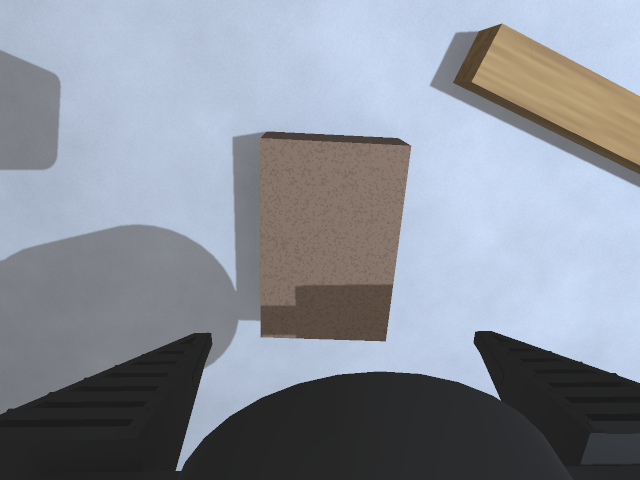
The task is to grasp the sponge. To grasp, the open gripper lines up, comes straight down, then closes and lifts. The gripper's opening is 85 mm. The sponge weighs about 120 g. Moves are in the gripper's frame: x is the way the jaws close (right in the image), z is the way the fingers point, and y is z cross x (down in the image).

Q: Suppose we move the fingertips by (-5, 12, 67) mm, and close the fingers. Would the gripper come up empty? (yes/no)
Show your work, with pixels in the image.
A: Open fingertips: (236, 278) and (409, 278)
Their height above the table: 11 mm
Way in: clear.
The fingers overlap it by 15 mm from their tips.
Width at the pads: 59 mm
Once gripped, the pads press on it head-on.
Weight: about 120 g
Center of mass: (328, 239), 21 mm horizontally from the middle of where it's gripped
The pads can hold that.
Answer: no

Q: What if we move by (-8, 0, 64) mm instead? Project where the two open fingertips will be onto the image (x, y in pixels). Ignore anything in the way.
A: (227, 259) and (407, 258)

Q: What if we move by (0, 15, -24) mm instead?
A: (197, 432) and (498, 429)

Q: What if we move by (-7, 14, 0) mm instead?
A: (193, 373) and (447, 371)

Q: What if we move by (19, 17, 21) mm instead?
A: (279, 344) and (496, 342)
